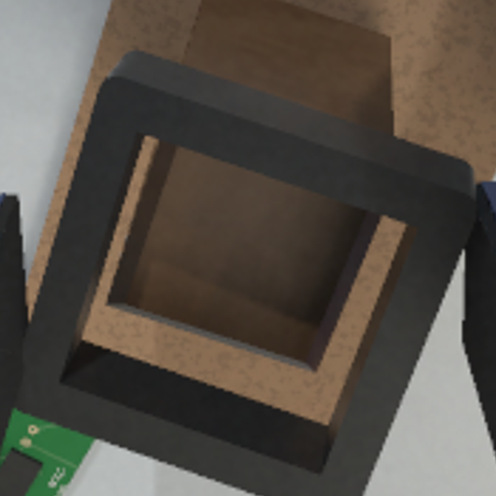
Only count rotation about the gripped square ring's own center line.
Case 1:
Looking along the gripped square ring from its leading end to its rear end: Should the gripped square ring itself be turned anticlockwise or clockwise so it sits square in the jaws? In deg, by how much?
Clockwise, 19 degrees
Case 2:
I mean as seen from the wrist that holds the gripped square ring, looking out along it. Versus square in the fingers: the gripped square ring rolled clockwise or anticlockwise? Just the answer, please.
Clockwise
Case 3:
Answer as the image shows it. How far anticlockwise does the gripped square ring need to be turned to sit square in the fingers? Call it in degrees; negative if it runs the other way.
19
